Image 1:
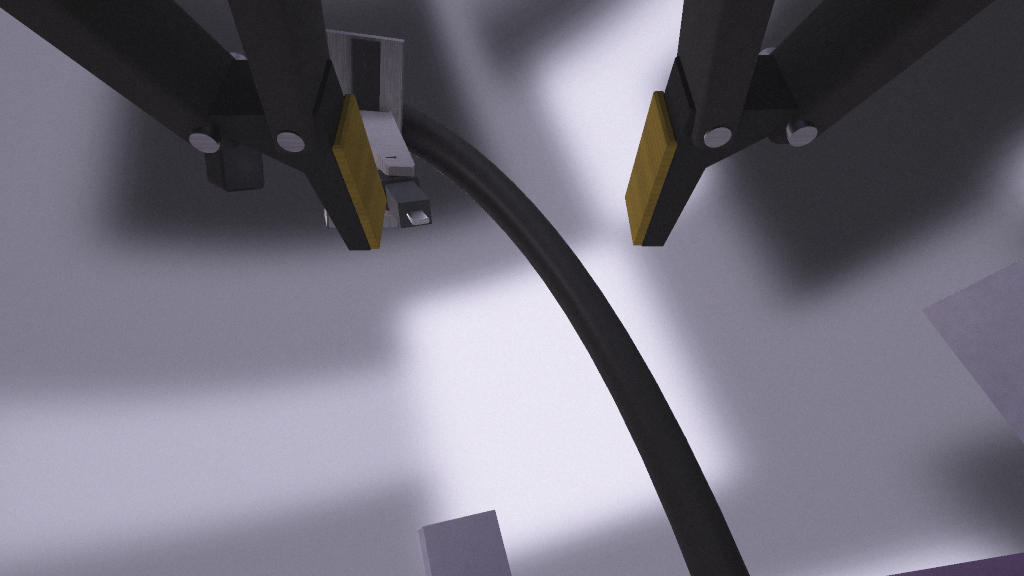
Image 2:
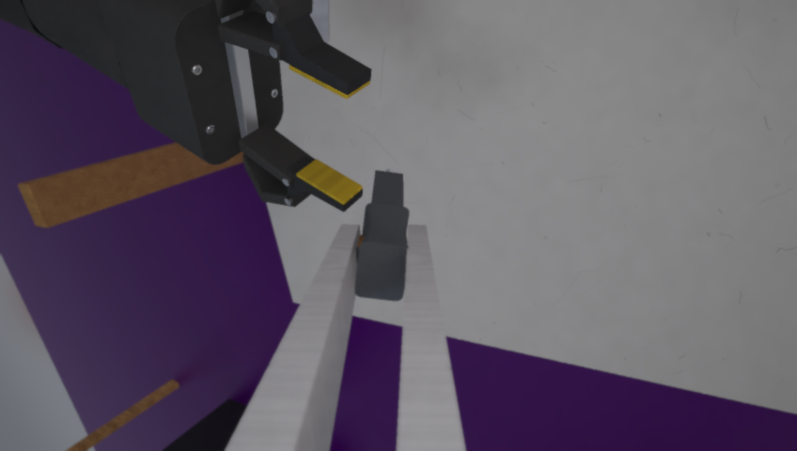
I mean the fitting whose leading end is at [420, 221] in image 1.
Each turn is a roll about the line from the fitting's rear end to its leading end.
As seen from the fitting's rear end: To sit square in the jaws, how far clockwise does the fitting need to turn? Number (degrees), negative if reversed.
-9
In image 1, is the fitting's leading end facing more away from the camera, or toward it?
Toward
